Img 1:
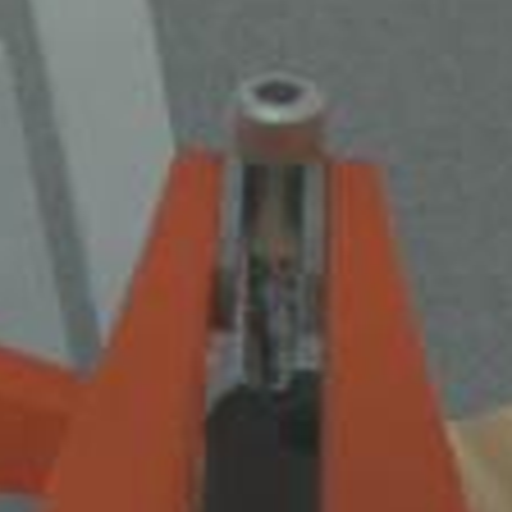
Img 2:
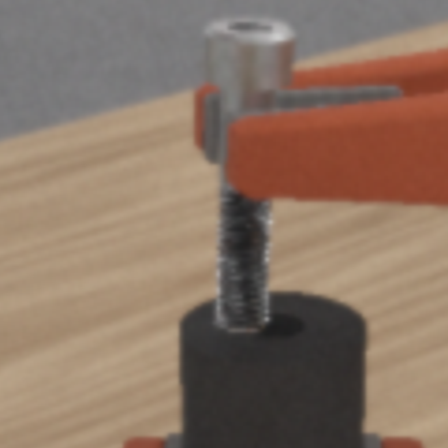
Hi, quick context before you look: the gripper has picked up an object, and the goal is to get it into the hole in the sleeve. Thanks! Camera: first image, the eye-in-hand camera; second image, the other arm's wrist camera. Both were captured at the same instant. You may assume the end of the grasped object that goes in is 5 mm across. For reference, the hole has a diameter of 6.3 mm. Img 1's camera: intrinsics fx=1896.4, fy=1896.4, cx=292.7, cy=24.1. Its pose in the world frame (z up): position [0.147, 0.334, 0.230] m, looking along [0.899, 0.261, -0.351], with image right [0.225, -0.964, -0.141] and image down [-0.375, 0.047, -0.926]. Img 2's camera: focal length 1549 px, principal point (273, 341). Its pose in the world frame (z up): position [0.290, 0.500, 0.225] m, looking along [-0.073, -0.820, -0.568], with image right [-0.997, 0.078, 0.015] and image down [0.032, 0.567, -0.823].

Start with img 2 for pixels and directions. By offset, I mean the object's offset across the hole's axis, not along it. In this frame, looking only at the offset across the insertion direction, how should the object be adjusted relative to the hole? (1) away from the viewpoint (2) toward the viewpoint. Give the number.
1
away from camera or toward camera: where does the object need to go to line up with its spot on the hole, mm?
away from camera, 5 mm
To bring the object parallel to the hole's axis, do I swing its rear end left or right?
left
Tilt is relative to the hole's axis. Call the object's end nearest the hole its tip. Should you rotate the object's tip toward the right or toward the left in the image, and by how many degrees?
Toward the right, 2°
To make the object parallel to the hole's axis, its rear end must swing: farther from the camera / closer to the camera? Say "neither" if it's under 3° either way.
neither
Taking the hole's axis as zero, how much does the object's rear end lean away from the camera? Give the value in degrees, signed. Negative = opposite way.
1
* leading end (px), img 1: (264, 375)
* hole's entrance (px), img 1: (311, 430)
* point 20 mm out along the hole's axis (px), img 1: (323, 224)
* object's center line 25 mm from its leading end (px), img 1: (277, 121)
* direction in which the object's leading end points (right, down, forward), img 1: [-0.05, 0.90, 0.43]
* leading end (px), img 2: (241, 324)
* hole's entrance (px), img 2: (273, 325)
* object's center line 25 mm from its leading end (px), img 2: (249, 56)
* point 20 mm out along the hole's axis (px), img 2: (273, 124)
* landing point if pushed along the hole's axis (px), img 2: (241, 347)
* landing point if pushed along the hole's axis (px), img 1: (263, 399)
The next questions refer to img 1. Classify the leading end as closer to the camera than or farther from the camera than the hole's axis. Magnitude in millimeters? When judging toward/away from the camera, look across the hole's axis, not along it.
farther, 4 mm
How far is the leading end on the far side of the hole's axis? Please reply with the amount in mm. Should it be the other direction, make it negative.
4
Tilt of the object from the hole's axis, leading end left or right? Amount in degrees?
0°
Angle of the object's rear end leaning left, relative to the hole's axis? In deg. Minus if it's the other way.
0
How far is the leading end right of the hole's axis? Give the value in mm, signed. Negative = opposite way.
-4
